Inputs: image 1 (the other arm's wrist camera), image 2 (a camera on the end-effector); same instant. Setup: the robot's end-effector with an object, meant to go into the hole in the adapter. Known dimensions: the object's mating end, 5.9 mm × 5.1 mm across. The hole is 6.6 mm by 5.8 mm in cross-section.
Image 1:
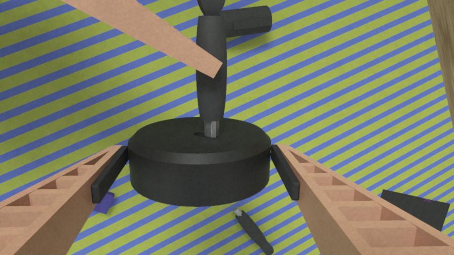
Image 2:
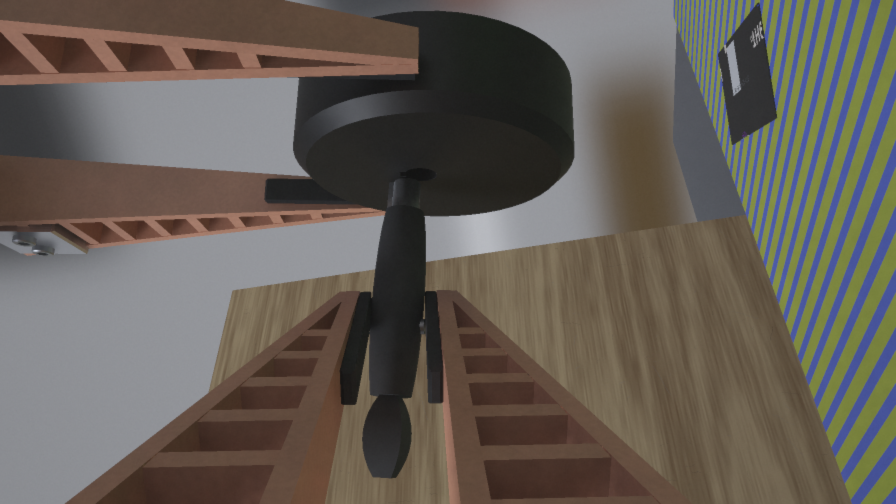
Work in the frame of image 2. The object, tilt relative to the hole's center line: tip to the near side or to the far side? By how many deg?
0°
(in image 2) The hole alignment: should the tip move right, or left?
Right
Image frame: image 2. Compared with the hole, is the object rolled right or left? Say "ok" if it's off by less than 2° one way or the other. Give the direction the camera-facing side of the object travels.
Left
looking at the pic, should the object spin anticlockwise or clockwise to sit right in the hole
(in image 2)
clockwise
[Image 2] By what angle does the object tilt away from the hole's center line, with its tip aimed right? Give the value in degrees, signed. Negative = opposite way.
2
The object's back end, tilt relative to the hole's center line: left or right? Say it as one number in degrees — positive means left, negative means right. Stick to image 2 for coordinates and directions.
2
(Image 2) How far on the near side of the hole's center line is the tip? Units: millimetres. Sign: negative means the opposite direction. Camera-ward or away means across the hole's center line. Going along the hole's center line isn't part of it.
-3.5
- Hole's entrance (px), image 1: x=202, y=133
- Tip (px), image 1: x=211, y=134
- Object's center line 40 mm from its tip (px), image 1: x=211, y=13
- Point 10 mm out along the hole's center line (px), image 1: x=201, y=106
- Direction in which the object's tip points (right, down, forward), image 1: [-0.01, 0.95, 0.31]
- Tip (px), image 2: x=407, y=183
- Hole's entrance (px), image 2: x=420, y=174
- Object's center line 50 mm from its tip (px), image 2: x=385, y=461
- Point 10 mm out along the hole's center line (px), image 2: x=419, y=226
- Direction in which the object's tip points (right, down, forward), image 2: [0.06, -0.95, 0.29]
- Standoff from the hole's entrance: 0.3 mm
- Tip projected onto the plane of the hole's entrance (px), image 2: x=407, y=181
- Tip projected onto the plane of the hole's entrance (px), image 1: x=211, y=135
